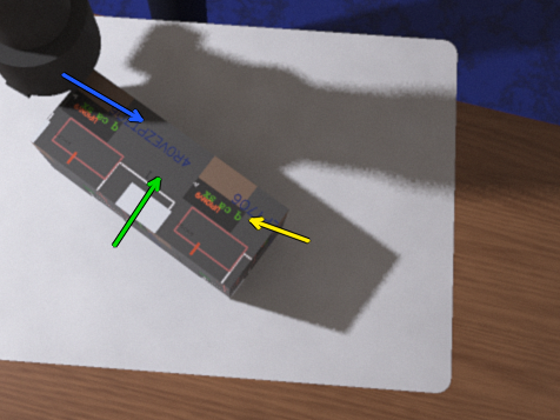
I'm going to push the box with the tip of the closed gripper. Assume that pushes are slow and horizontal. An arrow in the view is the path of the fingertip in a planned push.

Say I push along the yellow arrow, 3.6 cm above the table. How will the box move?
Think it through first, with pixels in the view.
The push goes from (308, 240) to (251, 220).
In the view, it goes mostly left.
The center of mass is at (162, 187).
The push's line passes through the center of mass.
Pushing left, through the center of mass, slides it with almost no turn.
Answer: It slides along with almost no turn.
